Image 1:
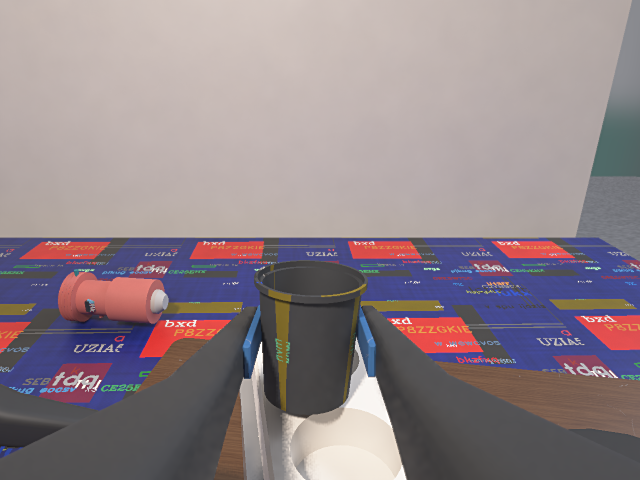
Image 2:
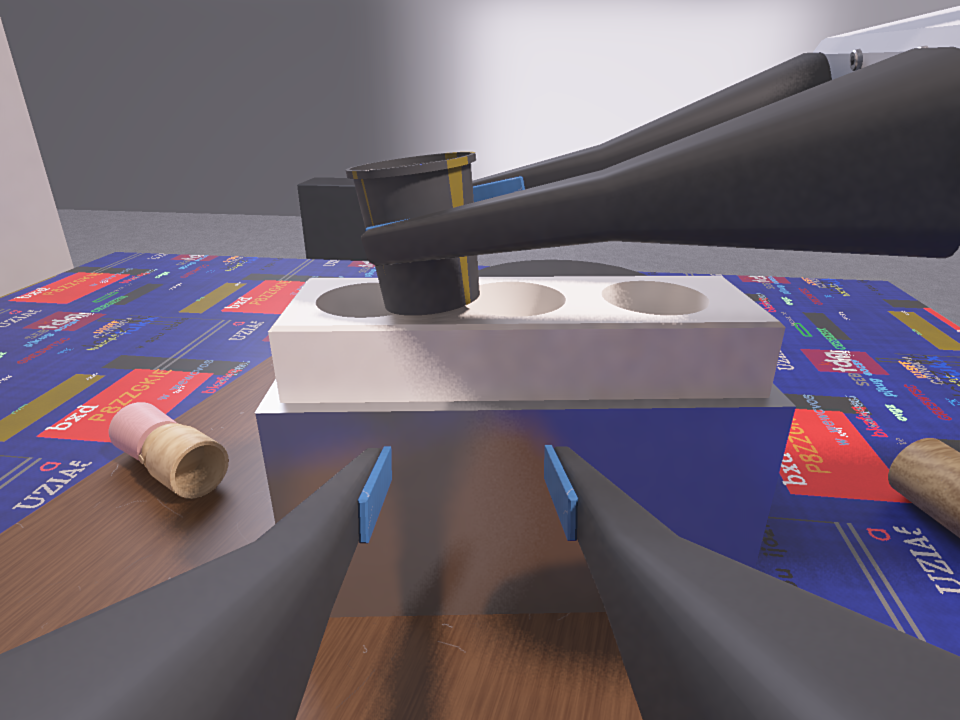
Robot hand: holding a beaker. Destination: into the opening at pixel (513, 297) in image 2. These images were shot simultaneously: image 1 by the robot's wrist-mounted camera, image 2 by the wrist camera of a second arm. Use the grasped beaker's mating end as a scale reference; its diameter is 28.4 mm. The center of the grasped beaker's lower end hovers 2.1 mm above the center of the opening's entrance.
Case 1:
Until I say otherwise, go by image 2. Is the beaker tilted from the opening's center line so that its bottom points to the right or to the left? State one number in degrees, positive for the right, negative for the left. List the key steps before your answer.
Bottom at (432, 299)
30 mm back along its center line: (416, 196)
If it were straight, that would be at (429, 196)
The difference has a component of 12.9 px to the left
At about 3.6 px/mm, that's 12.9 / 3.6 = 3.6 mm
Its upper end leans asin(3.6 / 30) = 7° that way, so its bottom points to the right
Answer: +7
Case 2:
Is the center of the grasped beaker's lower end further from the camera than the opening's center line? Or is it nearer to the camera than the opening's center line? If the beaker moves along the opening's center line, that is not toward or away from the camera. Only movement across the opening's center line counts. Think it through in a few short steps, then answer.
Image 2: bottom at (432, 299), opening at (513, 297)
Image 1: bottom at (306, 388), opening at (346, 446)
Let g be the gap along the axis, d the offset away from image 2's camera, and s the offset to the right in image 2
s ≈ -24.5 mm
In image 2 it looks -1.0 mm out along the axis: 0.94 g + 0.33 d + 0.02 s = -1.0
In image 1 it looks -14.3 mm across the axis (right is positive): 0.96 d + 0.29 s = -14.3
Solving: g = 2.1 mm, d = -7.5 mm
Answer: nearer
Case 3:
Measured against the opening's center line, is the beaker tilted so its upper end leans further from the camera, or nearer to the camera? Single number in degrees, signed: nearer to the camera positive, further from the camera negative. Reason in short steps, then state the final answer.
If it were straight, the beaker would be seen about 71° from end-on
It's seen about 74° from end-on
Its upper end leans 74 - 71 = 3° further from the camera, so its bottom points nearer to the camera
Answer: -3
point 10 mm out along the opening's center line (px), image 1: (348, 419)
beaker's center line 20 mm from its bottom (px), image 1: (308, 334)
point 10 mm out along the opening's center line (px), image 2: (513, 266)
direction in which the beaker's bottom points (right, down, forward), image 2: [0.12, 0.92, 0.38]
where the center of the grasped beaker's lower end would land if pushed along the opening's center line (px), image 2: (432, 306)
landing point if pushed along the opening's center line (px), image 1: (306, 394)
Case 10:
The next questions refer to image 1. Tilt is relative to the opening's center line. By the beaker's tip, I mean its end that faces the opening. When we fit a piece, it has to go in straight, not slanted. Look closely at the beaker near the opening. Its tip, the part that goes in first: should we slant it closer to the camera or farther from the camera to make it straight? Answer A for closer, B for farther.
B
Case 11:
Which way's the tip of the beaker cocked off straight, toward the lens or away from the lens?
Toward
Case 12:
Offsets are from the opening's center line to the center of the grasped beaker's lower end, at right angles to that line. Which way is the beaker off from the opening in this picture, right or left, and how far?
Left, 13.0 mm
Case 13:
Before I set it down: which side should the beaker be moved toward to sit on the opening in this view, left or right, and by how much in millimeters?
Right, 13.0 millimeters
